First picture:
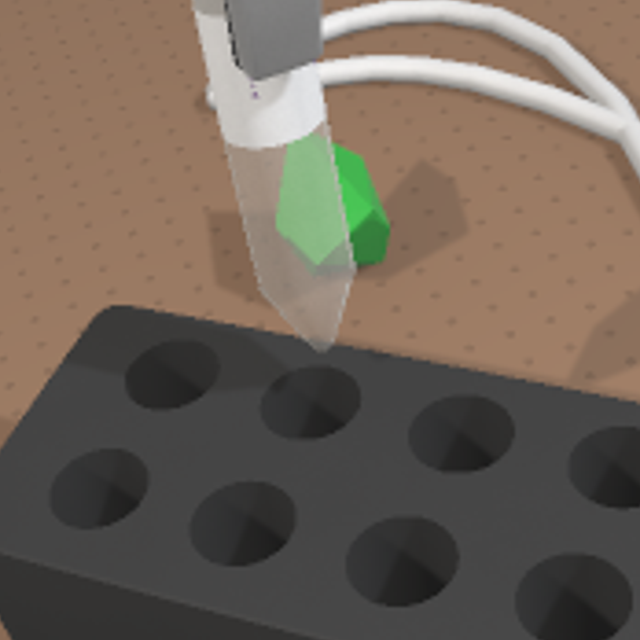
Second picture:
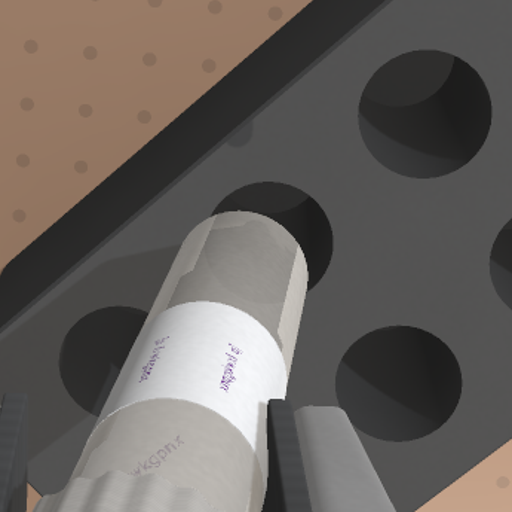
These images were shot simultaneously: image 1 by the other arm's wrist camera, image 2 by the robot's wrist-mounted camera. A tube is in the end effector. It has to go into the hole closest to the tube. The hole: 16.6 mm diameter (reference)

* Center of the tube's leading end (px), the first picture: (322, 343)
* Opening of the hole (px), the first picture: (310, 402)
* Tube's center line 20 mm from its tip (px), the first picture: (298, 239)
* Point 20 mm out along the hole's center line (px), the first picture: (290, 310)
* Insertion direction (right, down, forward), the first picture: [0.01, 0.64, 0.76]
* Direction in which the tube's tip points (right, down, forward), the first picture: [0.05, 0.71, 0.70]
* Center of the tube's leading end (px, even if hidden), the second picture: (254, 235)
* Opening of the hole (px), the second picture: (268, 243)
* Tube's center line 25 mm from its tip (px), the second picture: (228, 313)
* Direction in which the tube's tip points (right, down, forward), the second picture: [0.15, -0.24, 0.96]
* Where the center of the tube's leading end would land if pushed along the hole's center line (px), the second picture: (255, 210)
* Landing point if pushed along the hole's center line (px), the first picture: (330, 385)
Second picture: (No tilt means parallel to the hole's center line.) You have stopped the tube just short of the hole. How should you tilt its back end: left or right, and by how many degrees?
Right, 5.7°
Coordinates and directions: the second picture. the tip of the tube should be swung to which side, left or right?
left
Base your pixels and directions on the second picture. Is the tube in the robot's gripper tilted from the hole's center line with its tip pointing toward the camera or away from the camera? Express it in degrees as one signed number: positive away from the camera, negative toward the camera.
0.4
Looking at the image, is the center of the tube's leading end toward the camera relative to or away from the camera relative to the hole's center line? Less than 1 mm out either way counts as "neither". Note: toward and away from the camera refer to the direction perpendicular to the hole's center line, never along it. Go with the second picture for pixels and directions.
Toward
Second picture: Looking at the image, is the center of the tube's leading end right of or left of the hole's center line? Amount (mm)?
2 mm left
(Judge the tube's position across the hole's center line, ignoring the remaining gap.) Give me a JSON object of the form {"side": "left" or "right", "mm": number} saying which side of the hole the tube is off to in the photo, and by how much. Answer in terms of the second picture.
{"side": "left", "mm": 2}
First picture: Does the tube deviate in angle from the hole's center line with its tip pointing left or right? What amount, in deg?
1.1° right
